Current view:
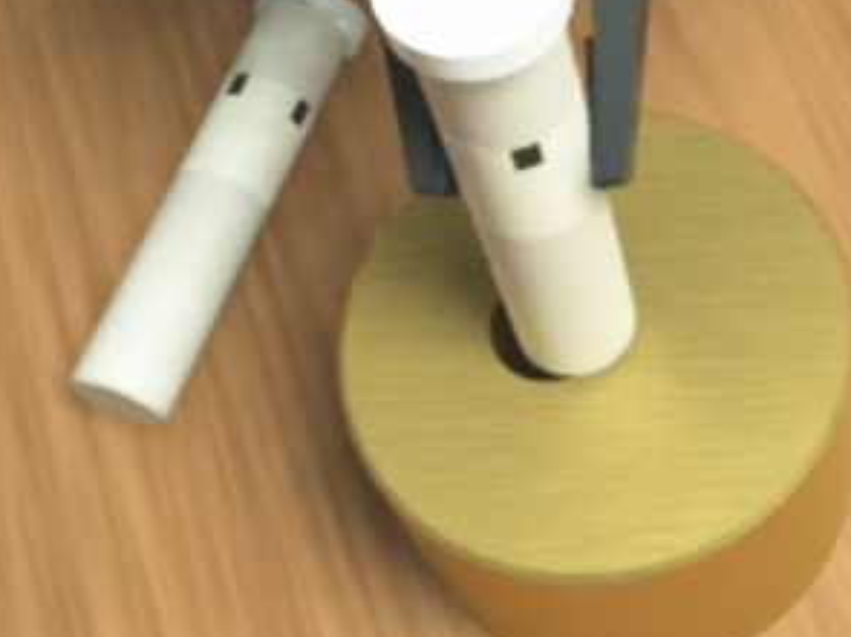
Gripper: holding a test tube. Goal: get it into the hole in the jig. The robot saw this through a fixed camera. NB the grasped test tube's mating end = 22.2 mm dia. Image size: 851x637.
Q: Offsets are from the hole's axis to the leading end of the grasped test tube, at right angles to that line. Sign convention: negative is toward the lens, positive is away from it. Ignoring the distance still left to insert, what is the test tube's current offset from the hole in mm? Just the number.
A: -2.1
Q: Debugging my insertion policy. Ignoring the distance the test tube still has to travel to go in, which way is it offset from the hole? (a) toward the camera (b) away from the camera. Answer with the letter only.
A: a
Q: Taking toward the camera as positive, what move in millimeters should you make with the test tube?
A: -2.1 mm
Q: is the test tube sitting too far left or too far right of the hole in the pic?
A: too far right
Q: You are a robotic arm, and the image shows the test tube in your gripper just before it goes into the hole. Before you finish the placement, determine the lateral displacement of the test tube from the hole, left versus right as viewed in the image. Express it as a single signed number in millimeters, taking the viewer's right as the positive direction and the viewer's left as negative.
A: +5.0 mm
